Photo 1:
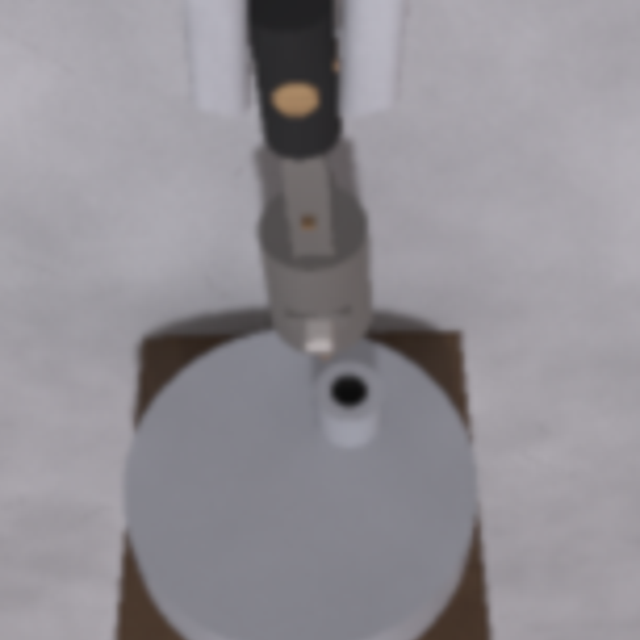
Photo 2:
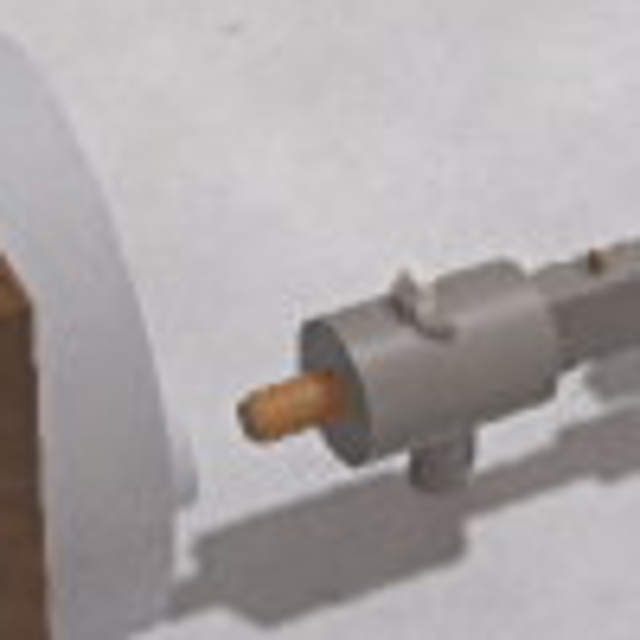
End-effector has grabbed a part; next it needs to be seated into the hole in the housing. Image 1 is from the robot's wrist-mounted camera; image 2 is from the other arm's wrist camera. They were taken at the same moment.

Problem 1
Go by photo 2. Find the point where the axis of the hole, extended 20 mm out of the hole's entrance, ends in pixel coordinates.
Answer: (369, 392)
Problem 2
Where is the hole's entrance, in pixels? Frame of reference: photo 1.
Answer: (348, 390)
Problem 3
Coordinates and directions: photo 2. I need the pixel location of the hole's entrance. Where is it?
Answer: (174, 450)
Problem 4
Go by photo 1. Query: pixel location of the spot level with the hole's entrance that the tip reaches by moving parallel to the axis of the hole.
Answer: (326, 376)
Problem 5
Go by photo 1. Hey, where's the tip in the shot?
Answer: (325, 346)
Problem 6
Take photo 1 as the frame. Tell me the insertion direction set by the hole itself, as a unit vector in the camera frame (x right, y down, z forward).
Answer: [0.03, 0.61, 0.79]
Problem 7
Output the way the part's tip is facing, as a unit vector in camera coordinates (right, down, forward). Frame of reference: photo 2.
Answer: [-0.85, 0.26, -0.46]
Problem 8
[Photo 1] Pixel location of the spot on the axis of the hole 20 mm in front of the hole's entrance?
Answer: (349, 320)
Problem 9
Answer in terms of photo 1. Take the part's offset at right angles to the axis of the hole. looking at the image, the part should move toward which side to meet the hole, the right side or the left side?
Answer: the right side
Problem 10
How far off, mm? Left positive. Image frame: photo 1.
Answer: 4 mm
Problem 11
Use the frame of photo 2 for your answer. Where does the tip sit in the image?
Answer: (246, 422)
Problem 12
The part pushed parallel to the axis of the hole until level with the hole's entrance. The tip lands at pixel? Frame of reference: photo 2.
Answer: (158, 448)
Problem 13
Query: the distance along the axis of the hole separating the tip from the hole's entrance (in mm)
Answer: 9
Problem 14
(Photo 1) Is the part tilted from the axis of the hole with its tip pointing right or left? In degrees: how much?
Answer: 2 degrees right
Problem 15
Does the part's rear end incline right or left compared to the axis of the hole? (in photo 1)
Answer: Left
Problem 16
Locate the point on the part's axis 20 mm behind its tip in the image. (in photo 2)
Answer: (431, 361)
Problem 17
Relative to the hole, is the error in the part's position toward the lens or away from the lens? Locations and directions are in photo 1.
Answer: Away from the lens
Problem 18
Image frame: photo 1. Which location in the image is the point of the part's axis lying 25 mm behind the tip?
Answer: (315, 248)
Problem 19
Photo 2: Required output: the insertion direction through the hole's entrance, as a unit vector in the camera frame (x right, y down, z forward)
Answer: [-0.87, 0.23, -0.43]
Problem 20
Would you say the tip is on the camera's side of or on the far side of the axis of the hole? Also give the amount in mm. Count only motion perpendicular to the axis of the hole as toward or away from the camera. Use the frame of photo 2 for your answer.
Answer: 4 mm to the far side
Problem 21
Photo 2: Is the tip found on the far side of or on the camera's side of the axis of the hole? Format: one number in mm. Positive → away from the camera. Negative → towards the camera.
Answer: 4
